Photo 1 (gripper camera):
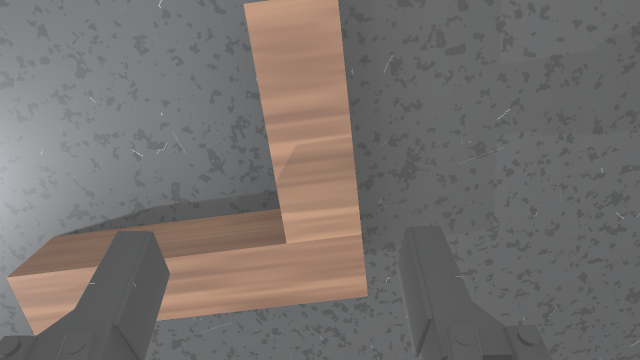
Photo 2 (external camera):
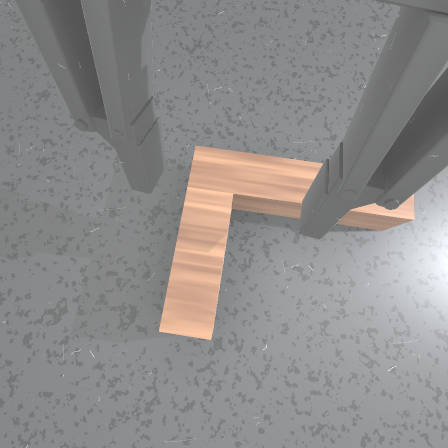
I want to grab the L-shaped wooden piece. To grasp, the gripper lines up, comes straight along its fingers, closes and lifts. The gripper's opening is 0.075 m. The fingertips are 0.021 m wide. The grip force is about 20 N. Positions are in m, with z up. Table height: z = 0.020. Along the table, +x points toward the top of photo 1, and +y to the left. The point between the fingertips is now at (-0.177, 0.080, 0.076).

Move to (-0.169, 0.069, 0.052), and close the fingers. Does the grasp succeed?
Yes.

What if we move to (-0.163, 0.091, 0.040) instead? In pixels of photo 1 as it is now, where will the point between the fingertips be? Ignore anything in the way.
(257, 170)

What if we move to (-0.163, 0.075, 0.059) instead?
(299, 190)
